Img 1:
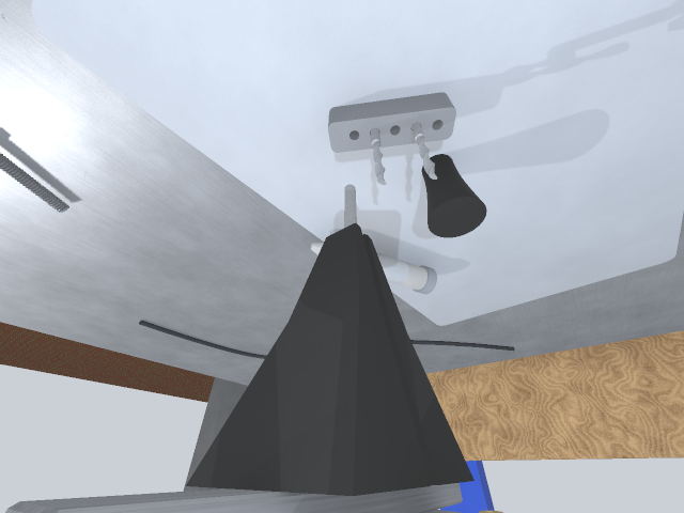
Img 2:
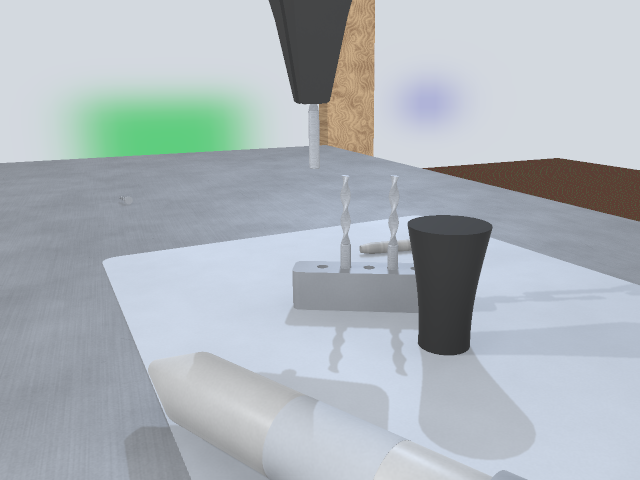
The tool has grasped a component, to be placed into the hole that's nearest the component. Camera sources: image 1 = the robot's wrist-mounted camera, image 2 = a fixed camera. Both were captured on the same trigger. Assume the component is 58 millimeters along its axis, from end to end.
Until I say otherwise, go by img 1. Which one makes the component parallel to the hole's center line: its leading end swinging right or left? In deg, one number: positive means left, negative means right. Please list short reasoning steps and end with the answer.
Leading end at (350, 188)
20 mm back along its center line: (350, 219)
If it were straight, that would be at (350, 220)
The difference has a component of 0.2 px left
At about 2.58 px/mm, that's 0.2 / 2.58 = 0.1 mm
Its tail end leans asin(0.1 / 20) = 0° that way
Final answer: 0
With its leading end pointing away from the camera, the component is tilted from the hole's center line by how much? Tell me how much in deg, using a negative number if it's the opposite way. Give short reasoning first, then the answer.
If it were straight, the component would be seen about 37° from end-on
It's seen about 36° from end-on
Its tail end leans 37 - 36 = 1° towards the camera, so its leading end points away from the camera
Final answer: 1
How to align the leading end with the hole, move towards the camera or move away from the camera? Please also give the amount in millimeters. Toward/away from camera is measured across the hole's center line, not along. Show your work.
Img 1: leading end at (350, 188), hole at (354, 135)
Img 2: leading end at (314, 168), hole at (322, 266)
Let g be the gap along the axis, d the offset away from img 1's camera, and s the offset to the right in img 1
s ≈ -3.1 mm
In img 1 it looks 20.9 mm out along the axis: 0.46 g + 0.89 d + 0.02 s = 20.9
In img 2 it looks 44.4 mm out along the axis: 0.95 g - 0.31 d - 0.06 s = 44.4
Solving: g = 46.4 mm, d = -0.4 mm
Final answer: 0.4 mm away
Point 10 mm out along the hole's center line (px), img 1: (354, 145)
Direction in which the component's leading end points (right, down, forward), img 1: [0.01, -0.77, 0.64]
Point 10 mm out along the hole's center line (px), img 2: (322, 246)
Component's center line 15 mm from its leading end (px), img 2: (314, 135)
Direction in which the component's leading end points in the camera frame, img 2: [0.01, 0.97, 0.25]
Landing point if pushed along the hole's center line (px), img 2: (316, 265)
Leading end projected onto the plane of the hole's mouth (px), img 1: (348, 134)
